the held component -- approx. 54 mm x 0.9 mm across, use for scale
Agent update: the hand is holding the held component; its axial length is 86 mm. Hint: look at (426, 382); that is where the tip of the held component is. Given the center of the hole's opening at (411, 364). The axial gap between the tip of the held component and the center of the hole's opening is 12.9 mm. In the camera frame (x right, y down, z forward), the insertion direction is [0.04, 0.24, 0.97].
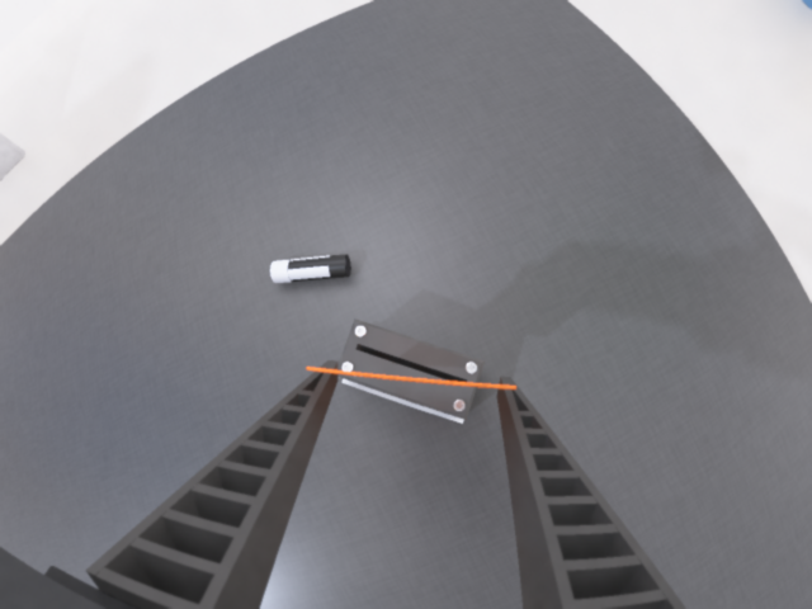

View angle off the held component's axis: 3°
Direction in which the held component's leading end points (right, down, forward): [0.10, 0.19, 0.98]
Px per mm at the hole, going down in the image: 2.1
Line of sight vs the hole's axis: 6°
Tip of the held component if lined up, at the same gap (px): (410, 361)
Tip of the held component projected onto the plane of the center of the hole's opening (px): (425, 383)
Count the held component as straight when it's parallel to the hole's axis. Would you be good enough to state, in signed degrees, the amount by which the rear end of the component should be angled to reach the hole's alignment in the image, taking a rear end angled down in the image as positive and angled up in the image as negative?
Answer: -3°
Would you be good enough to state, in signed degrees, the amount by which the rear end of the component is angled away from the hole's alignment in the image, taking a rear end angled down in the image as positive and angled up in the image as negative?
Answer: +3°
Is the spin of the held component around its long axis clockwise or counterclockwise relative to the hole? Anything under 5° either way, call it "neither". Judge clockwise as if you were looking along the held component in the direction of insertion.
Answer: Counterclockwise
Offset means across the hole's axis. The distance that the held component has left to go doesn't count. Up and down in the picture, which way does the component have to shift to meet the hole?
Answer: Up
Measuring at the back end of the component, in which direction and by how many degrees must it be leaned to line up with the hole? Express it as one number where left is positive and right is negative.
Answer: -3°
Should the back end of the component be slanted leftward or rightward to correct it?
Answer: It should be slanted rightward.
